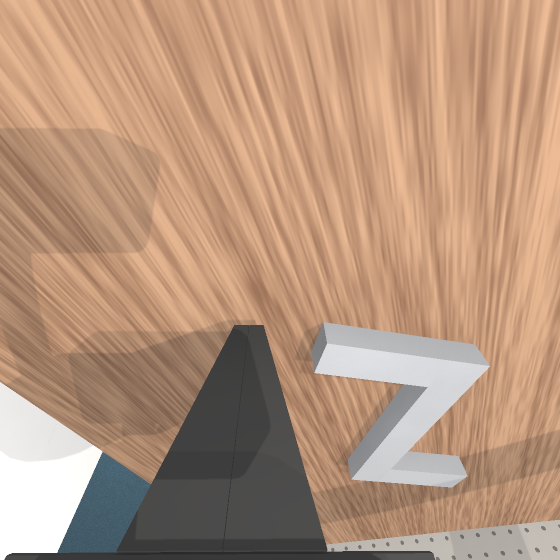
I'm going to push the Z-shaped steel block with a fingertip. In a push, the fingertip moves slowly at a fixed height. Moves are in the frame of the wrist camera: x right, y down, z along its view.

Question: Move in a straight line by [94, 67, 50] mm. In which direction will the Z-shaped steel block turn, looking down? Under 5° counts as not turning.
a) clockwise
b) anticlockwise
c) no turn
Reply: c

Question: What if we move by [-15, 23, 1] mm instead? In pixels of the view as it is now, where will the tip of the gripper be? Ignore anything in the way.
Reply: [217, 385]

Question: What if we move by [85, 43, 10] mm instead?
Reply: [432, 422]
